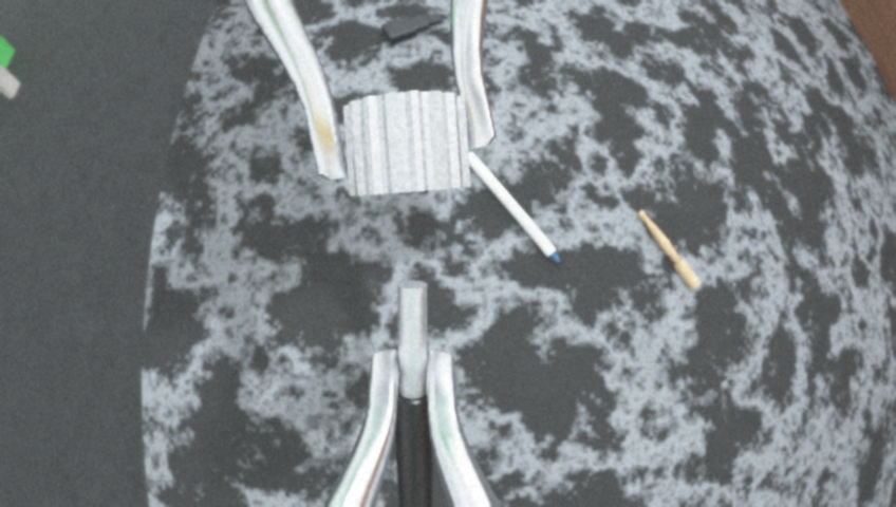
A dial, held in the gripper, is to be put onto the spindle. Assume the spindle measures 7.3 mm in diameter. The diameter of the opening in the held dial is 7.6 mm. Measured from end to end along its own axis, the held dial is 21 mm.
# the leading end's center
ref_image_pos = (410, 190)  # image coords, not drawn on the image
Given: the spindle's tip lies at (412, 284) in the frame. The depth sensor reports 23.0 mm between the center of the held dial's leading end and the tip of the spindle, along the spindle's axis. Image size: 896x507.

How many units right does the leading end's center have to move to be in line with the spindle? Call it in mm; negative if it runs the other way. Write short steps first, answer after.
Leading end at (410, 190), spindle at (412, 284)
Gap along the axis ≈ 23.0 mm
Pushed straight on, it lands at (410, 282)
Its miss has a component of 2.3 px left
Scale that way ≈ 4.01 px/mm
Offset = 2.3 / 4.01 = 0.6 mm
=> 0.6
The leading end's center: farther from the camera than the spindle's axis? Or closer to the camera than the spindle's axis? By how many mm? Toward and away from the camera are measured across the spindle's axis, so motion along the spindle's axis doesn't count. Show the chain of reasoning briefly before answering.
Leading end at (410, 190), spindle at (412, 284)
Gap along the axis ≈ 23.0 mm
Pushed straight on, it lands at (410, 282)
Its miss has a component of 2.7 px farther from the camera
Scale that way ≈ 1.14 px/mm
Offset = 2.7 / 1.14 = 2.4 mm
=> 2.4 mm farther
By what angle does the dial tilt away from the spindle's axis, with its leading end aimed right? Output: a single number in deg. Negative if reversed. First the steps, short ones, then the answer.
Leading end at (410, 190)
20 mm back along its center line: (404, 108)
If it were straight, that would be at (411, 107)
The difference has a component of 7.2 px left
At about 4.16 px/mm, that's 7.2 / 4.16 = 1.7 mm
Its tail end leans asin(1.7 / 20) = 5° that way, so its leading end points right
=> 5
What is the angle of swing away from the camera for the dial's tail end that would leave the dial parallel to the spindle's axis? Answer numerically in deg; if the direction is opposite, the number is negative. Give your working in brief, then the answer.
If it were straight, the dial would be seen about 86° from end-on
It's seen about 89° from end-on
Its tail end leans 89 - 86 = 3° farther from the camera, so its leading end points closer to the camera
=> -3
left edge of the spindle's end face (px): (397, 284)
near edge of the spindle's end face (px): (412, 289)
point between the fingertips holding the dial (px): (411, 161)
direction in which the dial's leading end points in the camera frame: [0.07, 0.98, 0.17]
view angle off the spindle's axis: 73 deg
